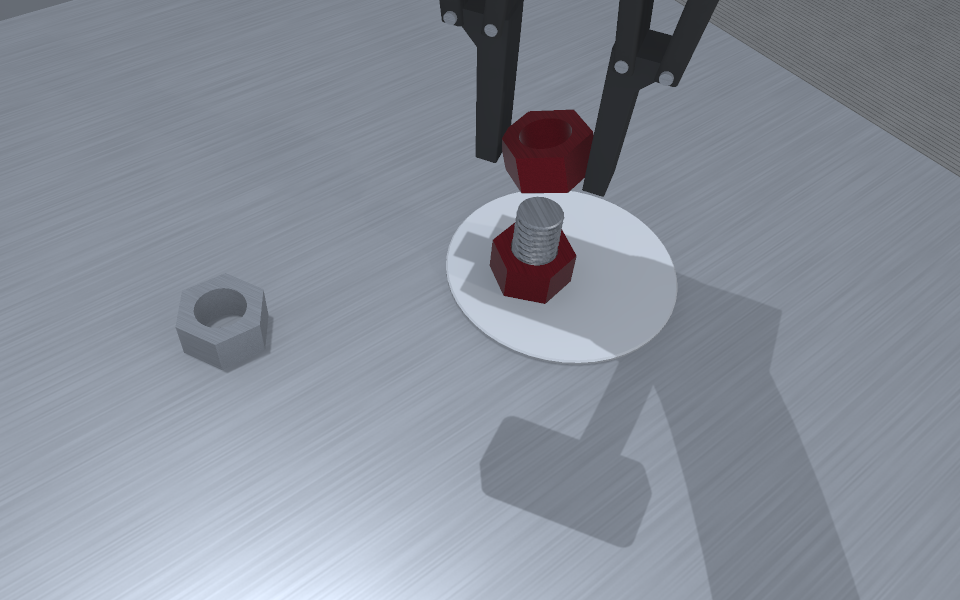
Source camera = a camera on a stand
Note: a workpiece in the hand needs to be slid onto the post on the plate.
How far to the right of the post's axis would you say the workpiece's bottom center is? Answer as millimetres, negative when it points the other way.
0.8

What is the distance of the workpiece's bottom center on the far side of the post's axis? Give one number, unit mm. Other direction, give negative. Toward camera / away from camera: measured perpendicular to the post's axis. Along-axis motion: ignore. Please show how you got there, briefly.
Bottom at [550, 168], post at [540, 211]
Gap along the axis ≈ 17.5 mm
Pushed straight on, it lands at [544, 200]
Its miss has a component of 11.6 px to the far side
Scale that way ≈ 1.65 px/mm
Offset = 11.6 / 1.65 = 7.0 mm
Answer: 7.0

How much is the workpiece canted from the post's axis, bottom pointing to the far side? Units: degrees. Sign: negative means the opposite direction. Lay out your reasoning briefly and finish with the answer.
If it were straight, the workpiece would be seen about 50° from end-on
It's seen about 54° from end-on
Its upper end leans 54 - 50 = 4° to the far side, so its bottom points to the near side
Answer: -4

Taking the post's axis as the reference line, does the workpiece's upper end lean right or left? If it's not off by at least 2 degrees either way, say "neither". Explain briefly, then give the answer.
Bottom at [550, 168]
10 mm back along its center line: [547, 148]
If it were straight, that would be at [553, 149]
The difference has a component of 6.5 px left
At about 2.54 px/mm, that's 6.5 / 2.54 = 2.6 mm
Its upper end leans asin(2.6 / 10) = 15° that way, so its bottom points right
Answer: Left
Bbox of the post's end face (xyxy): [519, 196, 562, 227]
